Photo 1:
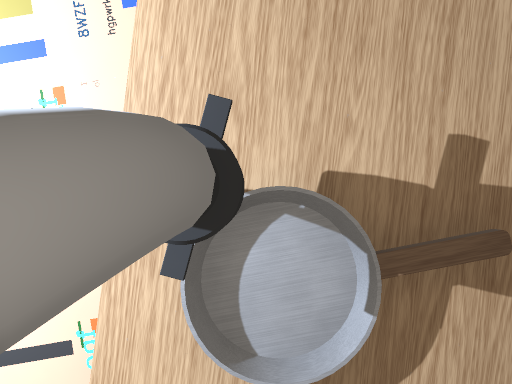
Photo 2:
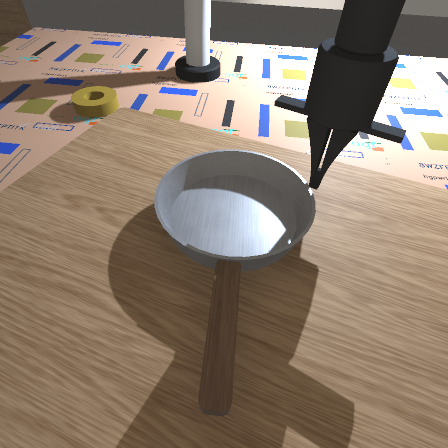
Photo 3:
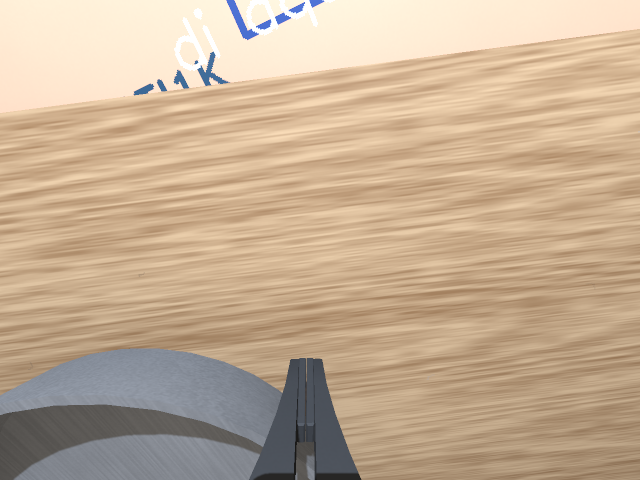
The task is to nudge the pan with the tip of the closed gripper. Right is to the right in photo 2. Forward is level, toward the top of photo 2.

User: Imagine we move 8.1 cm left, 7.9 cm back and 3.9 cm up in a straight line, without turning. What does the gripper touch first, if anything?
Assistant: The pan
